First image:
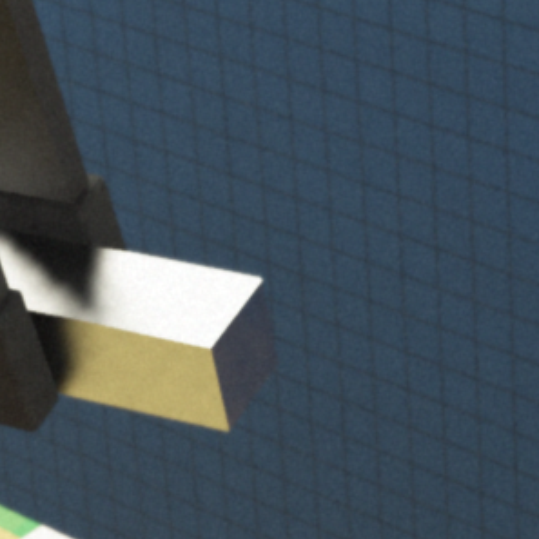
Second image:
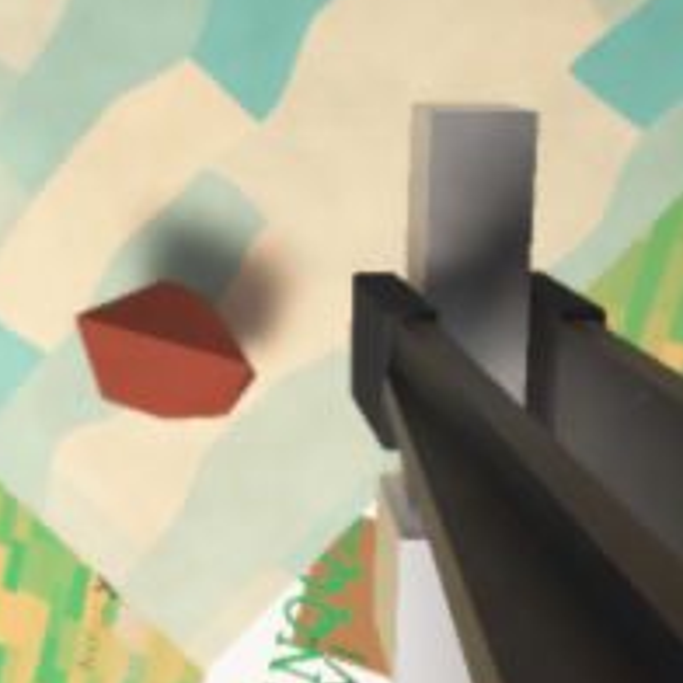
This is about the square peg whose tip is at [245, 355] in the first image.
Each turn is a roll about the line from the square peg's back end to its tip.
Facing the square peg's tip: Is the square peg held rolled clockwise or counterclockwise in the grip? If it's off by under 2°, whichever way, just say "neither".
clockwise
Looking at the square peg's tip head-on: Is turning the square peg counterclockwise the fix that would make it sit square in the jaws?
yes
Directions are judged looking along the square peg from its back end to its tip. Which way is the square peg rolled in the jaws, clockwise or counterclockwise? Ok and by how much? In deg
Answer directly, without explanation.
counterclockwise, 5.1°
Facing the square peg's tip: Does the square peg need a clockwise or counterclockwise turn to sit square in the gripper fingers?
counterclockwise
